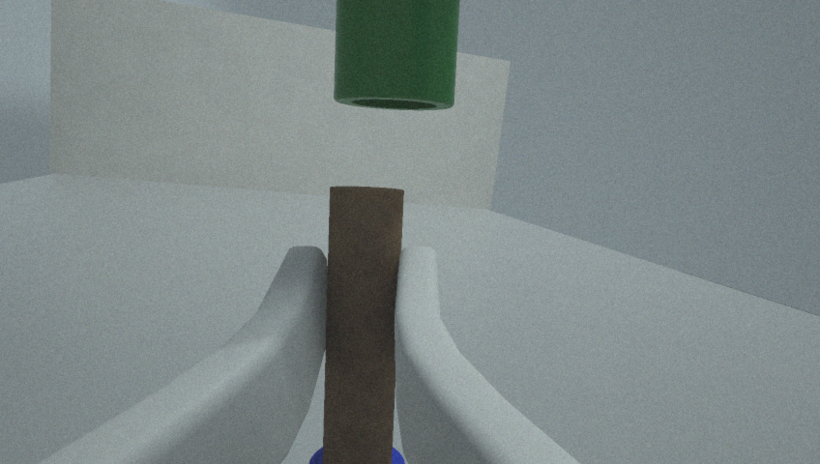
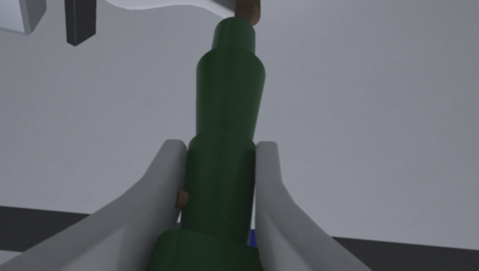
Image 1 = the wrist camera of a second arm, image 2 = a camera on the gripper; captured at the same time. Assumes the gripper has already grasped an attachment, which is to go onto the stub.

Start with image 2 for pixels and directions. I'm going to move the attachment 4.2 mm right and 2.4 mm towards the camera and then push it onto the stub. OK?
Yes. It's already straight, so go ahead.

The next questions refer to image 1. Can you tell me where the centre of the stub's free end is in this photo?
(367, 188)

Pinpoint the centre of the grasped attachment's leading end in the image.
(394, 104)

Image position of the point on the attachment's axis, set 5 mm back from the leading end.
(395, 65)

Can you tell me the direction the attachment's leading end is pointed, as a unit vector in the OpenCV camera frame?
[-0.05, 0.99, 0.13]

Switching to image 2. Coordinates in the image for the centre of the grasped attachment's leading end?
(234, 35)

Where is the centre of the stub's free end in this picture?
(247, 15)

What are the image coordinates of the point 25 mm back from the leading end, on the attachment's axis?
(230, 78)

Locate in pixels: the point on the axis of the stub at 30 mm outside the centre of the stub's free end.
(244, 61)

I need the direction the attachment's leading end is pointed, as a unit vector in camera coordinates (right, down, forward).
[0.05, -0.76, 0.65]

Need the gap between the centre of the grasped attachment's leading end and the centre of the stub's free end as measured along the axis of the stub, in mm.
11.4

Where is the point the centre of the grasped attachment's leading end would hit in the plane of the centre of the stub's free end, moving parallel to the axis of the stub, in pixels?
(236, 20)

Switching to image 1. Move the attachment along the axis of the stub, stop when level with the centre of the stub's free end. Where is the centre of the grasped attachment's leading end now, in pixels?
(390, 191)
